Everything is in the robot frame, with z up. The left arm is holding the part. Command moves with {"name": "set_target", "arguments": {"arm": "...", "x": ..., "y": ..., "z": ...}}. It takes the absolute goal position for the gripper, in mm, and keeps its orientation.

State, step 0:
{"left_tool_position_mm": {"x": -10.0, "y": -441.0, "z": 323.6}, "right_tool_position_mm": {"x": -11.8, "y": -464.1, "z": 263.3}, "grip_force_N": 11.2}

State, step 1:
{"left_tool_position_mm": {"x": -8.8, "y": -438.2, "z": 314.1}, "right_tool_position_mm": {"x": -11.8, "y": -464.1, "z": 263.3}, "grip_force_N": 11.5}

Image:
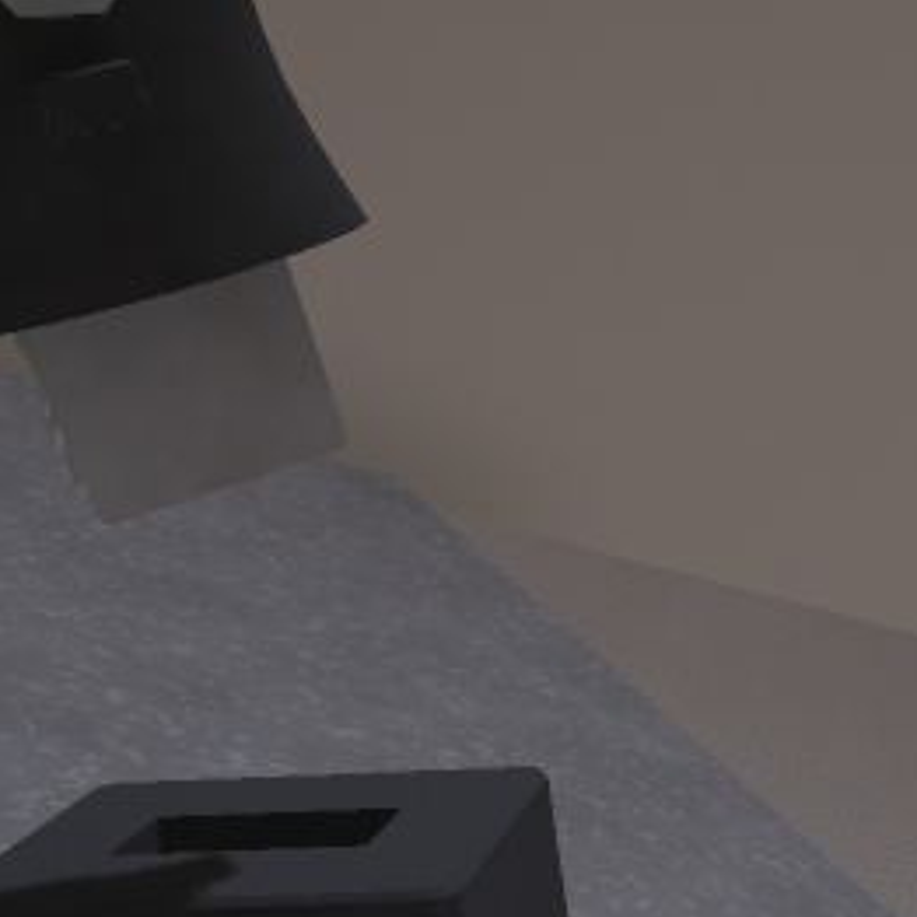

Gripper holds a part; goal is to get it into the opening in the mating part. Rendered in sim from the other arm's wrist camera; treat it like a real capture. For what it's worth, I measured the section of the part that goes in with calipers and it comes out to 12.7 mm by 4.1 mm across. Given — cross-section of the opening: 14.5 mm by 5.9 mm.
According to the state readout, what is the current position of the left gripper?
{"x": -8.8, "y": -438.2, "z": 314.1}
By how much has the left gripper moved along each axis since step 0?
{"x": 1.2, "y": 2.8, "z": -9.5}
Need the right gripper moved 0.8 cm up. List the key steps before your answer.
Now at {"x": -11.8, "y": -464.1, "z": 263.3}
Move by {"x": 0.0, "y": 0.0, "z": 8.0}
x: -11.8 + 0.0 = -11.8
y: -464.1 + 0.0 = -464.1
z: 263.3 + 8.0 = 271.3
=> {"name": "set_target", "arguments": {"arm": "right", "x": -11.8, "y": -464.1, "z": 271.3}}
